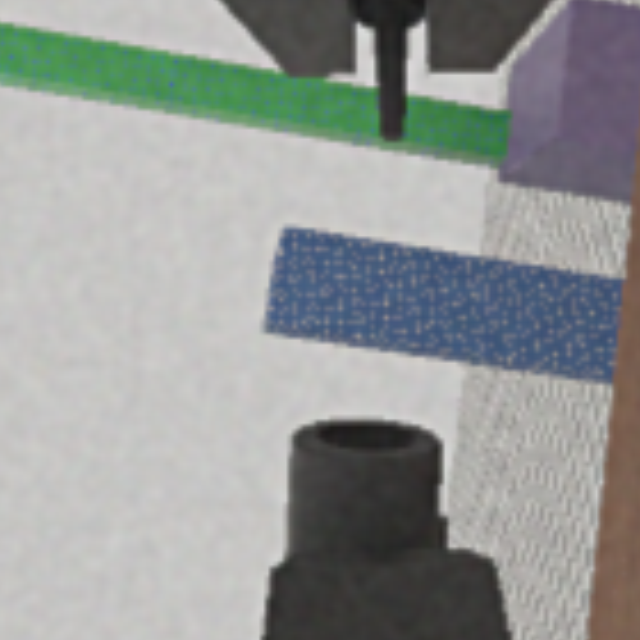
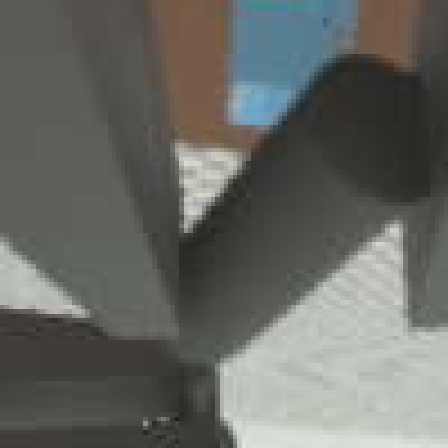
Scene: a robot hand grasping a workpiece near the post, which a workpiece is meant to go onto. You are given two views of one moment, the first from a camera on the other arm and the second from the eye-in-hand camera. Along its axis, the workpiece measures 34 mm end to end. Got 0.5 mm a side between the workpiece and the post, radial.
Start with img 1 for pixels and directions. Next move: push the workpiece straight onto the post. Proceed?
Not yet. Swing the workpiece's back end 4° right and 20° towards the camera, pivoting on its leading end. Shift the workpiece 0.0023 m right. Then guide it straight on.
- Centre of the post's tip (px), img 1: [392, 137]
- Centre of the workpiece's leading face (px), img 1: [367, 436]
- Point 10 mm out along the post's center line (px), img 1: [395, 261]
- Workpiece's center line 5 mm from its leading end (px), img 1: [364, 505]
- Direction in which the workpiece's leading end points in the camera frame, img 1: [0.05, -1.00, -0.03]
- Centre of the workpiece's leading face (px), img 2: [198, 310]
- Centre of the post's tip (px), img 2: [196, 378]
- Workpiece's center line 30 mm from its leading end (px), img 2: [352, 155]
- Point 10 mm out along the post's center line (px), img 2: [197, 343]
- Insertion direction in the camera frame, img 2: [-0.10, 0.31, 0.95]
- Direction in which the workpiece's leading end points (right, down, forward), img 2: [-0.44, 0.25, 0.86]
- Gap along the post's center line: 0.0229 m
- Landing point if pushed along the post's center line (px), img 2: [196, 396]
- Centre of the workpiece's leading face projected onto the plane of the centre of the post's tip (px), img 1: [363, 136]
